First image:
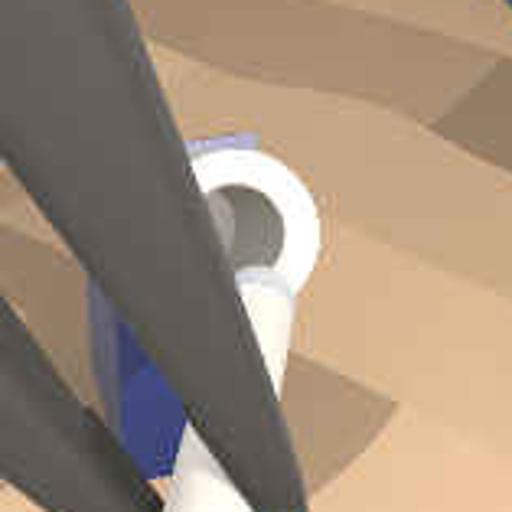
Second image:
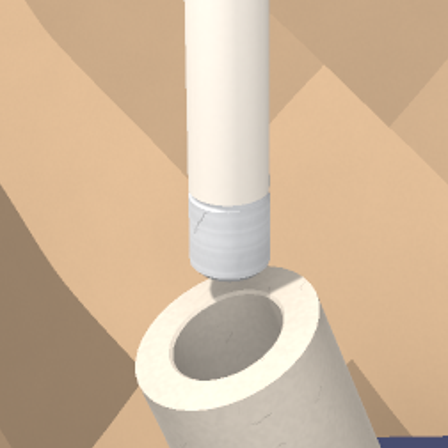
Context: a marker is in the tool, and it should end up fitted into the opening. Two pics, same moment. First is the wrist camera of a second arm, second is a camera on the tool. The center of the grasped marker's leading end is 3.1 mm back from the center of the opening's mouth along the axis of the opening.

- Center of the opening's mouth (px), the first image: (235, 235)
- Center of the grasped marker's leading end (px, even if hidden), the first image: (258, 299)
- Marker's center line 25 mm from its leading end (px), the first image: (246, 354)
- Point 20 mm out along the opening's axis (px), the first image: (260, 239)
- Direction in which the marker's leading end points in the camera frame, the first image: [0.13, -0.31, 0.94]
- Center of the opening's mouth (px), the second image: (226, 333)
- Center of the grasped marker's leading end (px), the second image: (230, 264)
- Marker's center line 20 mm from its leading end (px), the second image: (228, 131)
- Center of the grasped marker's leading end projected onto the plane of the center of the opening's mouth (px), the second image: (237, 281)
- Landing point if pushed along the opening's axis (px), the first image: (254, 297)

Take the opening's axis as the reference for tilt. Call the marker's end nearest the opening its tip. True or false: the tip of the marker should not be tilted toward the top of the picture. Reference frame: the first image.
True

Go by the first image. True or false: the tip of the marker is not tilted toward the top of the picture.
False

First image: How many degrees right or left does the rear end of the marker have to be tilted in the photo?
14° right.

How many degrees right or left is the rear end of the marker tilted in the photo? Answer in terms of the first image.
14° left.

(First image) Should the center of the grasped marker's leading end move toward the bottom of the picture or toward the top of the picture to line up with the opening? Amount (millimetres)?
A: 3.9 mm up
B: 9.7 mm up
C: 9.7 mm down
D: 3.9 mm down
B

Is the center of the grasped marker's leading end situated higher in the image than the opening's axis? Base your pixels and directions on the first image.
No

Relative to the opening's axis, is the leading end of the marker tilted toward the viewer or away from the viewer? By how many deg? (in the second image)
1 deg toward
